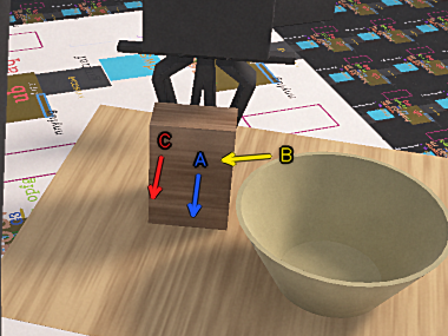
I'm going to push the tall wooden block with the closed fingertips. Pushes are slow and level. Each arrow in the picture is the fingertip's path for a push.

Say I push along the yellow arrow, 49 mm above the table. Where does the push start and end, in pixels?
From [269, 156] to [223, 160]

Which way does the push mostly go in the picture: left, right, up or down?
left

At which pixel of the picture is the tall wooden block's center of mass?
[191, 167]

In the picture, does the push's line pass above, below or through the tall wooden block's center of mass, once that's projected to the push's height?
Through it

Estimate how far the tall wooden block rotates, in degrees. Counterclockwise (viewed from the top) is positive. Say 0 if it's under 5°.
0
